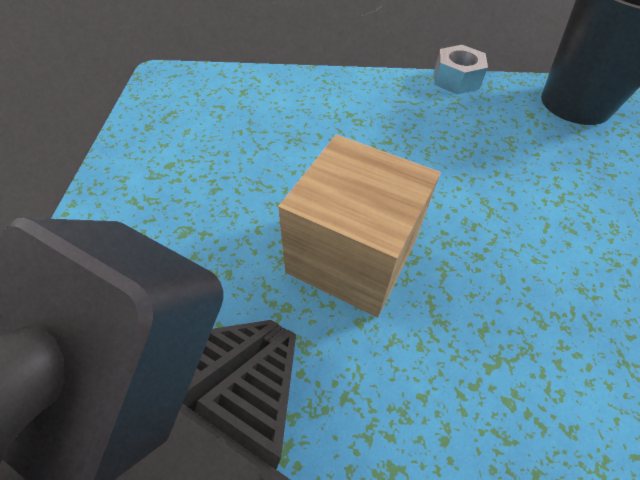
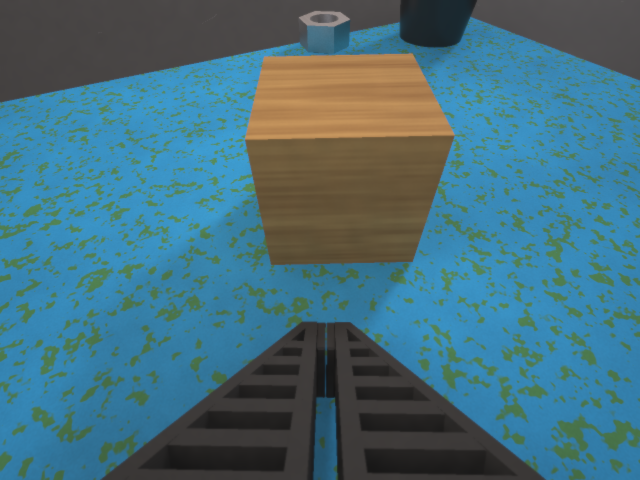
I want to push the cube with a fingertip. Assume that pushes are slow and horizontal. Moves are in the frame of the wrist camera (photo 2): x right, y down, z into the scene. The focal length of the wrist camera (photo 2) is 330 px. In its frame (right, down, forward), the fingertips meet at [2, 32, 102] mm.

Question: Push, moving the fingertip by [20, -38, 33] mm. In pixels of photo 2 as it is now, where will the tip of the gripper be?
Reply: [373, 224]

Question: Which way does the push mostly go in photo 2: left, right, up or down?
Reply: up

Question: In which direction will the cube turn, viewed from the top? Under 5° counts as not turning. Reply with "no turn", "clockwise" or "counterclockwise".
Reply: counterclockwise
